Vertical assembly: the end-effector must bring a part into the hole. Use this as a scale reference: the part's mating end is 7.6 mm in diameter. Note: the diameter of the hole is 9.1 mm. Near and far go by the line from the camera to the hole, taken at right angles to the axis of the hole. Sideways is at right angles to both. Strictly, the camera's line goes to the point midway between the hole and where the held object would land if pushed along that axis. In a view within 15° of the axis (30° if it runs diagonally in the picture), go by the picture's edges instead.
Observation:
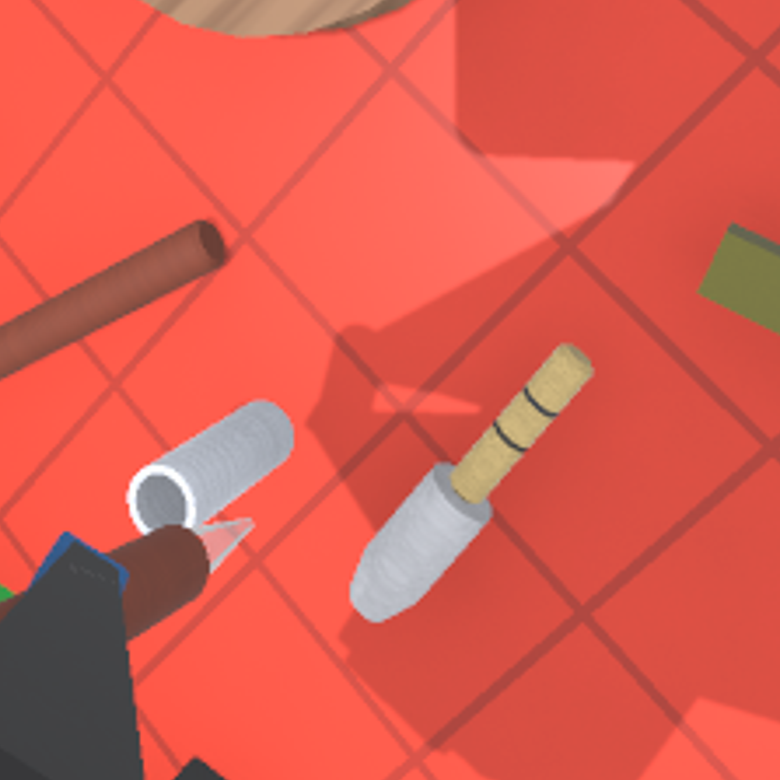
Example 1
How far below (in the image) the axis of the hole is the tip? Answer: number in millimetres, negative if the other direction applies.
9.6
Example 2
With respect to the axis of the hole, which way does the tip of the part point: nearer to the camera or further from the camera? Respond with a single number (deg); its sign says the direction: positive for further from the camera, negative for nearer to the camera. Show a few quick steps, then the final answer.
If it were straight, the part would be seen about 35° from end-on
It's seen about 24° from end-on
Its rear end leans 35 - 24 = 11° nearer to the camera, so its tip points further from the camera
Answer: 11
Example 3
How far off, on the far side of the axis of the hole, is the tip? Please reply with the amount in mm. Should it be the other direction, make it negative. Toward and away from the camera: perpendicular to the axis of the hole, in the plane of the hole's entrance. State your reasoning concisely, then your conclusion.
Tip at (248, 524), hole at (161, 504)
Gap along the axis ≈ 1.4 mm
Pushed straight in, it lands at (253, 520)
Its miss has a component of 69.5 px nearer to the camera
Scale that way ≈ 5.77 px/mm
Offset = 69.5 / 5.77 = 12.0 mm
Answer: -12.0
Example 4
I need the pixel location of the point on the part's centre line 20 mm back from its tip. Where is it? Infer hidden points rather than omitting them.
(190, 555)
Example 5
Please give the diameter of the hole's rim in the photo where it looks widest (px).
63 px
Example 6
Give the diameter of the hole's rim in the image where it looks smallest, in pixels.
50 px
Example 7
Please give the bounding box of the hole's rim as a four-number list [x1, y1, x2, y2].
[135, 473, 187, 535]
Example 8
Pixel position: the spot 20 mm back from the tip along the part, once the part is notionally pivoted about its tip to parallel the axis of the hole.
(175, 584)
